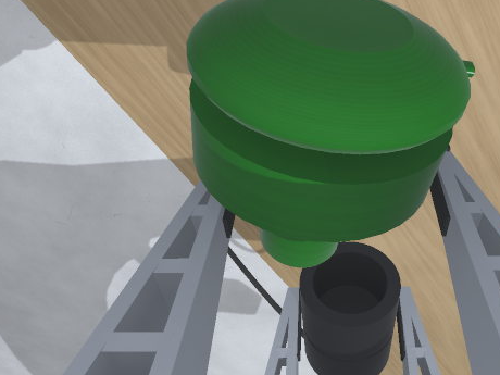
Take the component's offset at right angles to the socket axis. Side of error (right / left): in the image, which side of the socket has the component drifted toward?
Left

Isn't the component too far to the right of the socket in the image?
No

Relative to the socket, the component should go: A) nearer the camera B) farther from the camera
B

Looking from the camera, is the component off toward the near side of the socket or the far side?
Near side

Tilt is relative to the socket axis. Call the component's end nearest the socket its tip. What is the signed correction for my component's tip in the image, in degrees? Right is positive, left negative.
10°

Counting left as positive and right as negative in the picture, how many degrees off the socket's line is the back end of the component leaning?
-10°

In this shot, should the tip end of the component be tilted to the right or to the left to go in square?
It should be tilted to the right.
